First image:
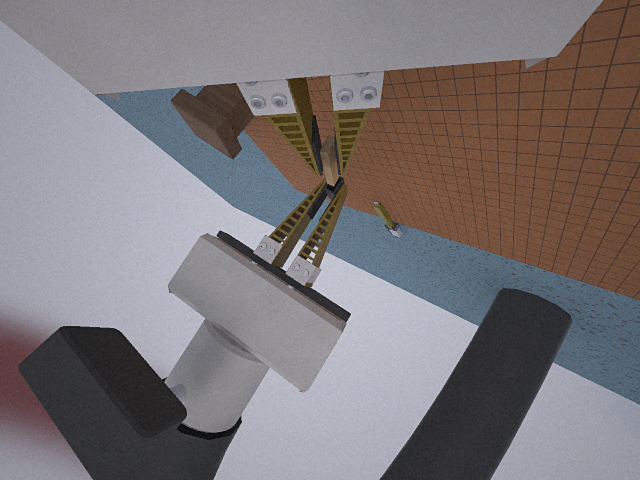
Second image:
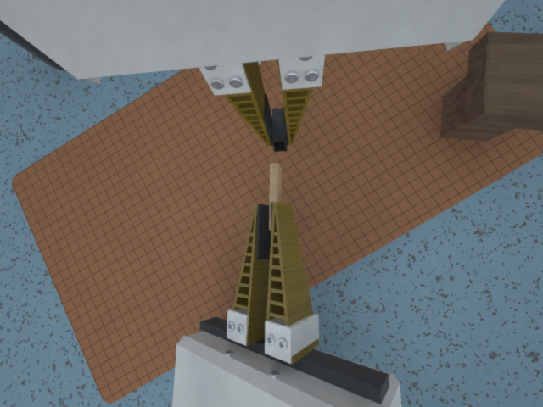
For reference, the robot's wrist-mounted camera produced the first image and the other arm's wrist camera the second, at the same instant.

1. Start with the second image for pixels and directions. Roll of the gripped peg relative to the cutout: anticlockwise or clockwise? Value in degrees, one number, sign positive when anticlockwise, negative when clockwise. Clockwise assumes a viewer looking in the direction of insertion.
5
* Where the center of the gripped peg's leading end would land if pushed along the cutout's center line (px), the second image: (275,146)
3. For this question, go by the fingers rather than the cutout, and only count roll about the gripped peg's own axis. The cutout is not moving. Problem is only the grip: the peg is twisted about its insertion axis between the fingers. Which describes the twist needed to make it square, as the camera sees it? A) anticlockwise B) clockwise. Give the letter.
A
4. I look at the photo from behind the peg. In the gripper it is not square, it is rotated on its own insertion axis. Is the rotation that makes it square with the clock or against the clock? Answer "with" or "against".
against
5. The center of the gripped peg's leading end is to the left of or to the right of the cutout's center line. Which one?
Left
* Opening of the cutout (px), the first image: (333,183)
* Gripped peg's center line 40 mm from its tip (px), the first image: (329,149)
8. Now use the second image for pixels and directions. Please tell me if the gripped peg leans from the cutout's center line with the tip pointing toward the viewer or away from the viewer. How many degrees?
Toward, 5°
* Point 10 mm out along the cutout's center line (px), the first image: (332,178)
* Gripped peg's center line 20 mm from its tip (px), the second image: (275,193)
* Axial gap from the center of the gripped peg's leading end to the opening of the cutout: 14.9 mm
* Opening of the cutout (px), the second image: (279,146)
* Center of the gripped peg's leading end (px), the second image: (275,165)
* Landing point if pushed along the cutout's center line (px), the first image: (336,185)
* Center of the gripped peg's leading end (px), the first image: (333,178)
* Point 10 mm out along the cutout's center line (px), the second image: (279,159)
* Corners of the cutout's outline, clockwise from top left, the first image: (333,174), (341,178), (333,192), (325,188)
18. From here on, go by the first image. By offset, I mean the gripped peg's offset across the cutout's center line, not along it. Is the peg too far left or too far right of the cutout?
right
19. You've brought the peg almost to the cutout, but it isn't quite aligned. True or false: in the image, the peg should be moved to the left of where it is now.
True
